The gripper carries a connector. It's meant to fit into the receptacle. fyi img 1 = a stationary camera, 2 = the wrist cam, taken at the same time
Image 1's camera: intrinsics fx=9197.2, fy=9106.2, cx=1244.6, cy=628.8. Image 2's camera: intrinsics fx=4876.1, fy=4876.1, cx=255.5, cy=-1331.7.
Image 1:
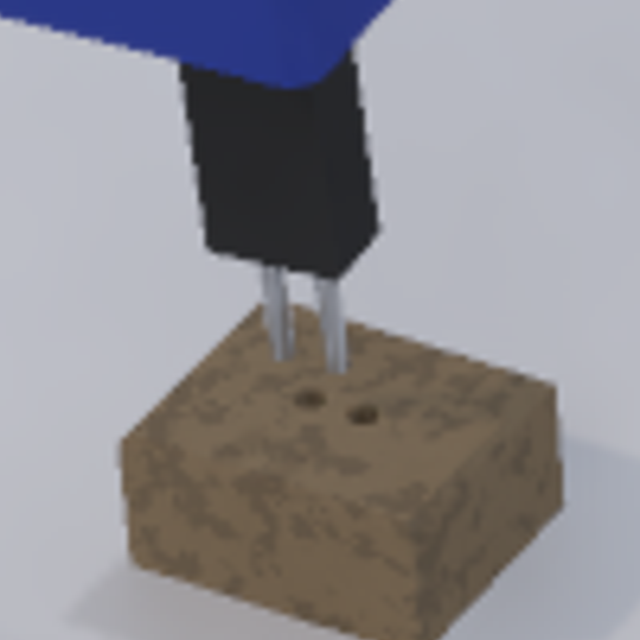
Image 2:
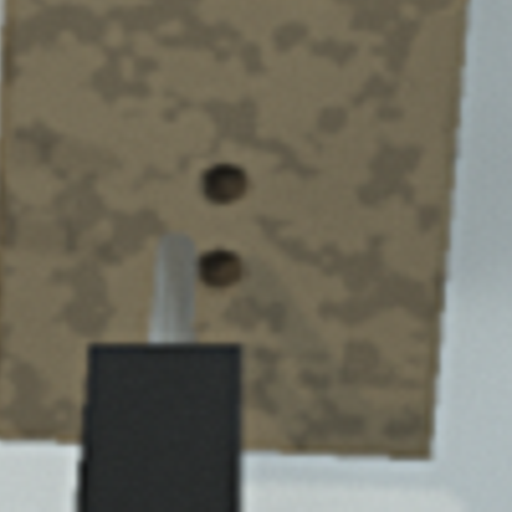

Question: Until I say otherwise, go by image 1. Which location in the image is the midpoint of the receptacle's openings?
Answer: [336, 406]

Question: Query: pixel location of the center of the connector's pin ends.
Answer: [311, 361]

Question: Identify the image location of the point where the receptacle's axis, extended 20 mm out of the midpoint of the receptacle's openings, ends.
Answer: [301, 8]

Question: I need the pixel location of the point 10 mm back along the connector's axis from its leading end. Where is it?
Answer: [282, 165]

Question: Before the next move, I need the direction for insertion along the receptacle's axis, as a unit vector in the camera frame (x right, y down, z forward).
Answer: [0.01, 0.78, 0.62]

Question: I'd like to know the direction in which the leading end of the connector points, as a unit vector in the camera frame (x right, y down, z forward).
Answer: [0.05, 0.78, 0.63]

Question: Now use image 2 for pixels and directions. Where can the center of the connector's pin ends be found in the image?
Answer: [177, 294]

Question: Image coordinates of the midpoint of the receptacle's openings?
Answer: [222, 230]

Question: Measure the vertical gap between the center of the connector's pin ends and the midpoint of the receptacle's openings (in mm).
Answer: 3

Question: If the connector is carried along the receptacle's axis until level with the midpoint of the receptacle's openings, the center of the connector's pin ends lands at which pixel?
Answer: [178, 218]

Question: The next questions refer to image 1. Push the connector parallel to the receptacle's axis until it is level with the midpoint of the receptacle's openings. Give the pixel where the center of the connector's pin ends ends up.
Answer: [316, 418]

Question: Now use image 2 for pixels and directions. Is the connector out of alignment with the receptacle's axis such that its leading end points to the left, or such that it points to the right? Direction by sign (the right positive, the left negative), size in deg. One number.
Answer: +1

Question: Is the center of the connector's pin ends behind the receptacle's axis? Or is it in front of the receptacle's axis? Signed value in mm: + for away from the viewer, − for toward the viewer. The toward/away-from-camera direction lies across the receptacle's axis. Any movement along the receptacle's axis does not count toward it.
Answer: 0

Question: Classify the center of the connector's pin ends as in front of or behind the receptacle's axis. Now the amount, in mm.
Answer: 0 mm

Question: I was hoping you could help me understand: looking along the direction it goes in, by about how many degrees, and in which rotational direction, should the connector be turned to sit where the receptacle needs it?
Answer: 4° clockwise
